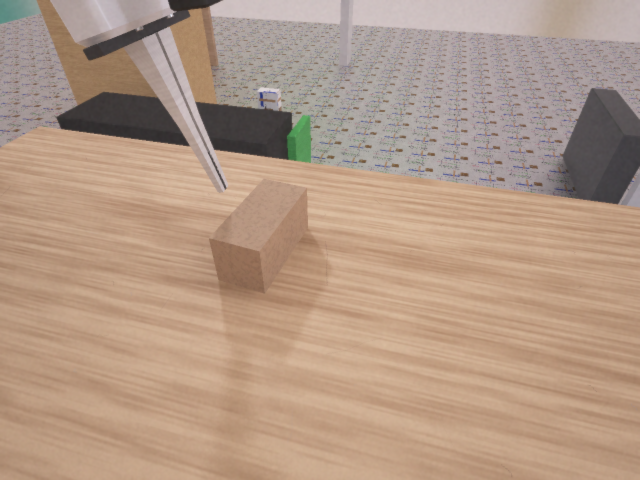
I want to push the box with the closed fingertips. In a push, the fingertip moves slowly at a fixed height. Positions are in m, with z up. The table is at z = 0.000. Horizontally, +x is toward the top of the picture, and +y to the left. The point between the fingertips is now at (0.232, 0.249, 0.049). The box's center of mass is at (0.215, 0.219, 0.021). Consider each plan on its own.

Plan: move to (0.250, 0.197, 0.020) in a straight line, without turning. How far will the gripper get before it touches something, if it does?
About 0.019 m

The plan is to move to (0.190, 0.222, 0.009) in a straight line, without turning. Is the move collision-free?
No.

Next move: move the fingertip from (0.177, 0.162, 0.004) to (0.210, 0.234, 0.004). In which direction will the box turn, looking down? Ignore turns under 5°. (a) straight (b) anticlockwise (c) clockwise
c

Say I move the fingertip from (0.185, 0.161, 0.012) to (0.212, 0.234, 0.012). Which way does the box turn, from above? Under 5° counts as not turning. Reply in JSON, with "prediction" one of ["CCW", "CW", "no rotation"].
{"prediction": "CW"}

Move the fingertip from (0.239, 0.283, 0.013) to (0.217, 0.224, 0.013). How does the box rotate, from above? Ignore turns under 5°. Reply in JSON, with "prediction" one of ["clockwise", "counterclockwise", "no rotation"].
{"prediction": "no rotation"}

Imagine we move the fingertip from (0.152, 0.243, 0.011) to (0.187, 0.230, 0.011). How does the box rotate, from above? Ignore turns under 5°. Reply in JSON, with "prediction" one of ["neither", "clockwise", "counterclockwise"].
{"prediction": "neither"}

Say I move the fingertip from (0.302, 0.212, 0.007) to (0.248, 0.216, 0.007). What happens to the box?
It slides along with almost no turn.

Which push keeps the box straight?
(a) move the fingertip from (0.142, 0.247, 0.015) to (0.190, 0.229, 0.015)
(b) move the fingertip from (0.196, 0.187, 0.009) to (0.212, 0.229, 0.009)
(a)
